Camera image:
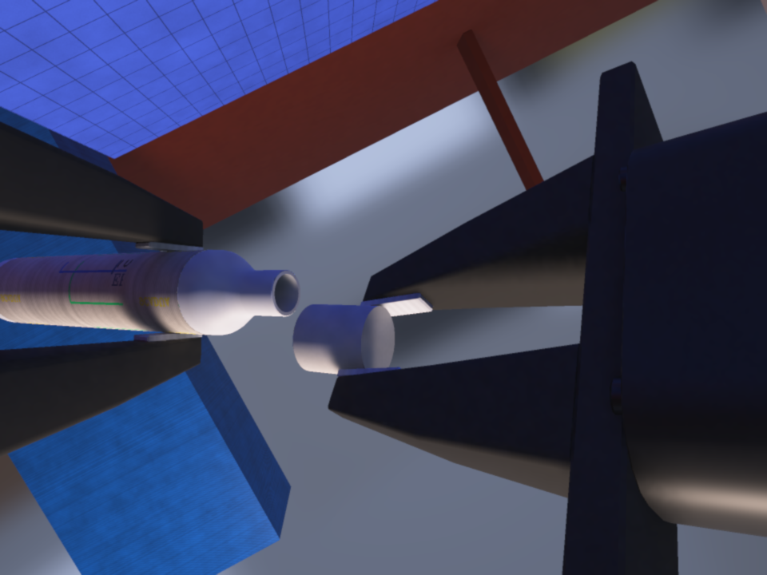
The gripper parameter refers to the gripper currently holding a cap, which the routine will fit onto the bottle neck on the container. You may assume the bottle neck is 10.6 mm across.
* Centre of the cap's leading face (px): (312, 337)
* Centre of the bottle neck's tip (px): (286, 293)
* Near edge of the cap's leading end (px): (291, 338)
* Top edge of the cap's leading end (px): (314, 304)
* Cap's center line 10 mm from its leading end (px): (350, 339)
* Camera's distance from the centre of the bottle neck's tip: 11.4 cm
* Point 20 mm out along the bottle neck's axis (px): (364, 294)
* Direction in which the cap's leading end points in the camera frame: [-0.89, -0.01, 0.46]
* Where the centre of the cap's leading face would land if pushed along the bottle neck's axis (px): (297, 336)

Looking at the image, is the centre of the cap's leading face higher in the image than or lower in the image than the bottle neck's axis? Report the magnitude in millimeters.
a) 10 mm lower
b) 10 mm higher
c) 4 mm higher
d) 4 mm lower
a

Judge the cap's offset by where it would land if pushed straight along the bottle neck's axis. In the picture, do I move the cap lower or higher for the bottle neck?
Move it higher in the picture.

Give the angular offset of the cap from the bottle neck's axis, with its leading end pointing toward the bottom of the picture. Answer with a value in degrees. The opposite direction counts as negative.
-0.3

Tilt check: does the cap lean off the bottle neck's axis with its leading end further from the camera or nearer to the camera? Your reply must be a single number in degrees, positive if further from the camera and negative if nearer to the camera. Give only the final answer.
0.6

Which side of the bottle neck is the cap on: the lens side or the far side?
the far side

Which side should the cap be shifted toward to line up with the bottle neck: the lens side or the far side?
the lens side
